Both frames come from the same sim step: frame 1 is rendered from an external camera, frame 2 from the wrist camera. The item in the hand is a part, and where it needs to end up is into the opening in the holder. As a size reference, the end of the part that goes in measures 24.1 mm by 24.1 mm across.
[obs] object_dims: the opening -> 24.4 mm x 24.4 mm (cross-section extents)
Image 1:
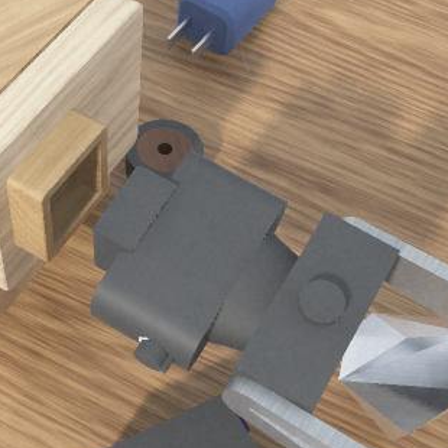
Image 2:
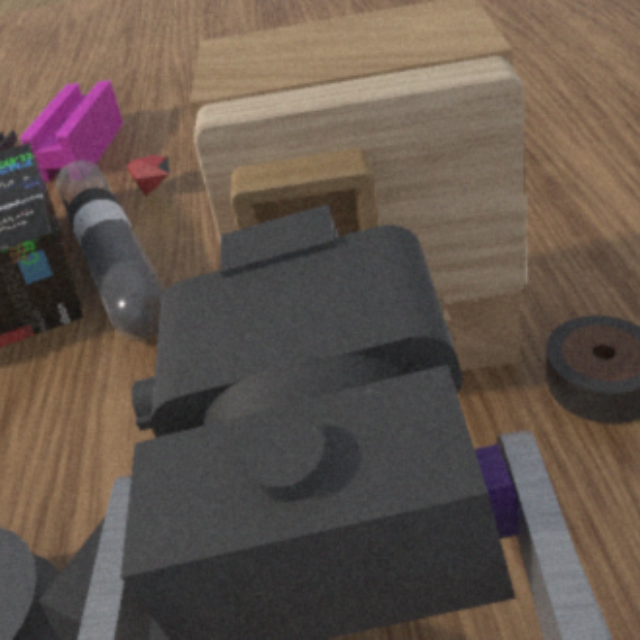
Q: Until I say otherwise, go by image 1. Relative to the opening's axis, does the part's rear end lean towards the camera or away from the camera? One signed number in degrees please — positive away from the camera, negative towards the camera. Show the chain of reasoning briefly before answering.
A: If it were straight, the part would be seen about 72° from end-on
It's seen about 76° from end-on
Its rear end leans 76 - 72 = 4° away from the camera, so its tip points towards the camera
Final answer: 4
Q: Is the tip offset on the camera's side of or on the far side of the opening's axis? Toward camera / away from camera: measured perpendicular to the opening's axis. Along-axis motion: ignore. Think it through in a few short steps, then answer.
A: Image 1: tip at [114, 215], opening at [77, 195]
Image 2: tip at [289, 258], opening at [311, 241]
Let g be the gap along the axis, d the offset away from image 1's camera, and s the offset downward in image 1
s ≈ -0.1 mm
In image 1 it looks 12.2 mm out along the axis: 0.93 g + 0.36 d = 12.2
In image 2 it looks -5.2 mm across the axis (right is positive): 0.58 d - 0.82 s = -5.2
Solving: g = 16.6 mm, d = -9.1 mm
Final answer: camera's side
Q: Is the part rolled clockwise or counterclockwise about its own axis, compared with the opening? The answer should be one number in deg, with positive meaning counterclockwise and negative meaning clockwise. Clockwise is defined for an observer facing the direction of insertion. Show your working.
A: Across its tip, its midline runs from [93, 245] to [135, 186]
Matched to the opening, that would run from [93, 243] to [135, 188]
So it's rolled about 8° counterclockwise
Final answer: 8
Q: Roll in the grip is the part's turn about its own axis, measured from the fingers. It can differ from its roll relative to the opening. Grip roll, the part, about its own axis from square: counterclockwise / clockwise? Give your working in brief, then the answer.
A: Across its tip, its midline runs from [93, 245] to [135, 186]
Square in the fingers, that would run from [93, 243] to [135, 188]
So it's rolled about 8° counterclockwise
Final answer: counterclockwise
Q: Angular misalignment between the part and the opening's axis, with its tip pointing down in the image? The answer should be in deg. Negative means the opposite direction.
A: -1
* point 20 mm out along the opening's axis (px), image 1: [132, 225]
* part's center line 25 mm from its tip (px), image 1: [189, 257]
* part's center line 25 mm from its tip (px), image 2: [298, 339]
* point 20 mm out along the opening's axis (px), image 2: [316, 292]
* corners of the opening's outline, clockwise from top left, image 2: [253, 207], [354, 192], [366, 273], [270, 287]
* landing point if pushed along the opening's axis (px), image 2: [287, 217]
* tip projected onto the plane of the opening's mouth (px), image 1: [67, 190]
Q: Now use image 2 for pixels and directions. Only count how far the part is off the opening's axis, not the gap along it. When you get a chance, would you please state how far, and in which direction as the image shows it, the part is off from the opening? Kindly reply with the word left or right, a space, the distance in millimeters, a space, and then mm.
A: left 5.4 mm
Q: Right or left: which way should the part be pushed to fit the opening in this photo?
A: It should be pushed to the right.
